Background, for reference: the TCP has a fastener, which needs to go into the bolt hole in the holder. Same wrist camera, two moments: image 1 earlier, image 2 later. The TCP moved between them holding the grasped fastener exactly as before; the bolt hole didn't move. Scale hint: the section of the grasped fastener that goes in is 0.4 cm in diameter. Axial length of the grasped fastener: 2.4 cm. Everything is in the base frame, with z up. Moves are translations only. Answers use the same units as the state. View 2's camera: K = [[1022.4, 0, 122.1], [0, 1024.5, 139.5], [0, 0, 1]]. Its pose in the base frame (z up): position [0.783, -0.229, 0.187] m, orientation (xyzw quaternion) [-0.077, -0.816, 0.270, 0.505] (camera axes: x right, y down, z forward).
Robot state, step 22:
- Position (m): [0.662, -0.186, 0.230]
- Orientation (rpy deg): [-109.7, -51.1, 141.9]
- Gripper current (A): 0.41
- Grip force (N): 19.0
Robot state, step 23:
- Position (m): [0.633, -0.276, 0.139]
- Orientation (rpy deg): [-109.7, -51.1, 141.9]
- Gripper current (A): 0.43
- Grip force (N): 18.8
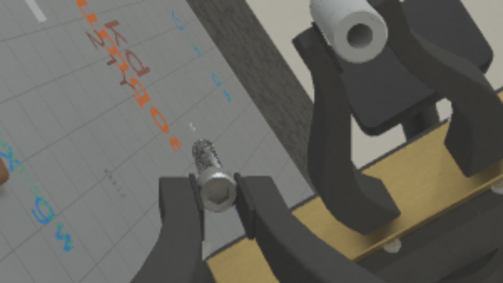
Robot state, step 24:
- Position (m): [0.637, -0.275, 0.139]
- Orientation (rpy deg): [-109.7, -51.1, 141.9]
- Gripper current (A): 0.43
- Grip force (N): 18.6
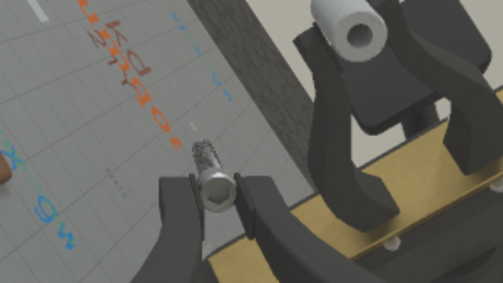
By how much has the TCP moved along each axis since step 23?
[0.004, 0.001, 0.000]

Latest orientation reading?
[-109.7, -51.1, 141.9]
